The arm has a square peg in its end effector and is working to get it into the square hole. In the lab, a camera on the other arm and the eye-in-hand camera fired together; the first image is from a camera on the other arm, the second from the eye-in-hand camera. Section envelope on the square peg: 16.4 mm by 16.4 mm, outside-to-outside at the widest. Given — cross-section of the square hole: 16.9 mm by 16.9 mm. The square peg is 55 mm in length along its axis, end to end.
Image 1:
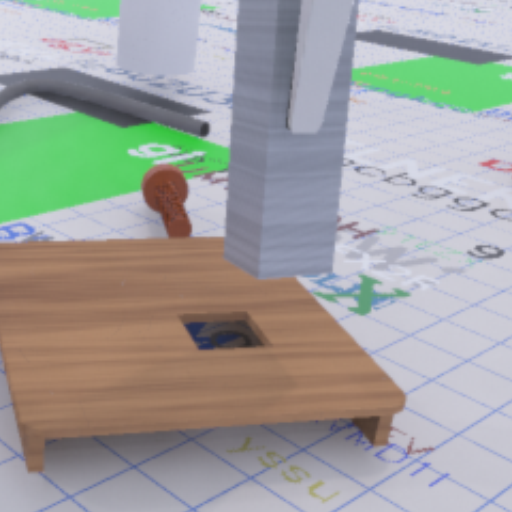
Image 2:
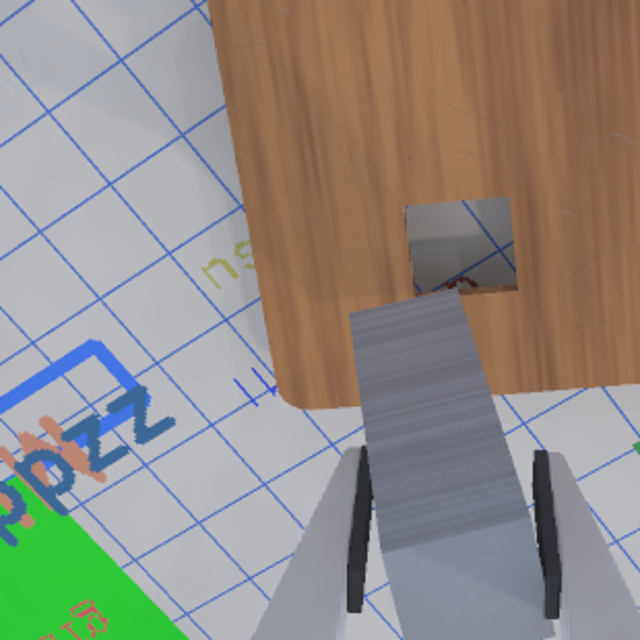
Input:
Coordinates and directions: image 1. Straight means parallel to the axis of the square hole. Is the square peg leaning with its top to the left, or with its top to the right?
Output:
Top to the left

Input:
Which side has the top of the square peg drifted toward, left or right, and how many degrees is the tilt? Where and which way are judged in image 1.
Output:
Left, 4°

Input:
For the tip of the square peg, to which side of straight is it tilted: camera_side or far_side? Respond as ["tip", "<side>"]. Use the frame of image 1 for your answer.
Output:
["tip", "camera_side"]

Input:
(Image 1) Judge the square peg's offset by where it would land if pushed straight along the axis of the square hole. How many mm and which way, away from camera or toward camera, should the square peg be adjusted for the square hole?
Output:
4.6 mm away from the camera.

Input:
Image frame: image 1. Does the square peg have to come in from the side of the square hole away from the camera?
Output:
No

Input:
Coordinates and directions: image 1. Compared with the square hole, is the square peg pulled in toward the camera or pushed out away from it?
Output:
Pulled in

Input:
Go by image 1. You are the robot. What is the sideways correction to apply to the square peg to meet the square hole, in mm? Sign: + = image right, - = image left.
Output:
-9.0 mm

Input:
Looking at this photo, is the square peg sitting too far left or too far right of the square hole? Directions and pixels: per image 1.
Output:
It's sitting too far right.
